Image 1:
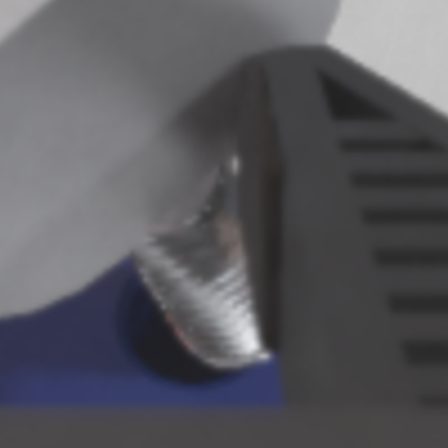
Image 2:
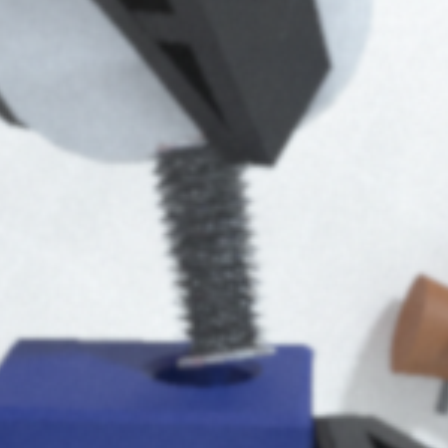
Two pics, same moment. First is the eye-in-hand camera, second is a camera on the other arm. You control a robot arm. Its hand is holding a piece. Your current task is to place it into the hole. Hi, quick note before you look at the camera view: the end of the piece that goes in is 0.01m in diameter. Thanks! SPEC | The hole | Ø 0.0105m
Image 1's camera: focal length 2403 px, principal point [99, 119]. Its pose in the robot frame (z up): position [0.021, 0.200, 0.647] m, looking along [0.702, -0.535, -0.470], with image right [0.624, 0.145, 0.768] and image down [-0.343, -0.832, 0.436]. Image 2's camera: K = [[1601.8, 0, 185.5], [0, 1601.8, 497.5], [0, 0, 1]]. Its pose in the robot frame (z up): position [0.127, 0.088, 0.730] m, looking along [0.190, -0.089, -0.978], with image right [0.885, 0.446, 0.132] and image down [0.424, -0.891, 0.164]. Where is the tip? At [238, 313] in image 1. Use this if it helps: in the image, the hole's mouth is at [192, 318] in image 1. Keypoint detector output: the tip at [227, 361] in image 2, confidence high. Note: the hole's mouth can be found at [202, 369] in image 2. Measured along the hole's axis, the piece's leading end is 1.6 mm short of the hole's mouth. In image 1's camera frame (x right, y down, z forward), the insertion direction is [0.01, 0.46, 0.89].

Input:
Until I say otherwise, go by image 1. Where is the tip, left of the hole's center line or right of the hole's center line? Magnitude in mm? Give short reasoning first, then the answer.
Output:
Tip at [238, 313], hole at [192, 318]
Gap along the axis ≈ 1.6 mm
Pushed straight in, it lands at [237, 321]
Its miss has a component of 45.7 px right
Scale that way ≈ 12.63 px/mm
Offset = 45.7 / 12.63 = 3.6 mm
=> 3.6 mm right
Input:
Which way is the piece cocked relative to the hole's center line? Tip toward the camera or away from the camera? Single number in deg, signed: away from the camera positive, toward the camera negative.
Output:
-5
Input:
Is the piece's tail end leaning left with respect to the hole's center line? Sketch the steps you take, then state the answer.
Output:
Tip at [238, 313]
30 mm back along its center line: [123, 108]
If it were straight, that would be at [258, 140]
The difference has a component of 138.2 px left
At about 14.66 px/mm, that's 138.2 / 14.66 = 9.4 mm
Its tail end leans asin(9.4 / 30) = 18° that way, so its tip points right
=> Yes
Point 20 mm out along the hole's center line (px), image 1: [199, 210]
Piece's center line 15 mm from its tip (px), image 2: [205, 209]
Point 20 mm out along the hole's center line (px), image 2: [202, 170]
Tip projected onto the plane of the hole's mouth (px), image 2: [227, 377]
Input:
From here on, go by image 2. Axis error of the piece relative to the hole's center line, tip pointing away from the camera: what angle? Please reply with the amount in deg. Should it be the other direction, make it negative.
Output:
-17
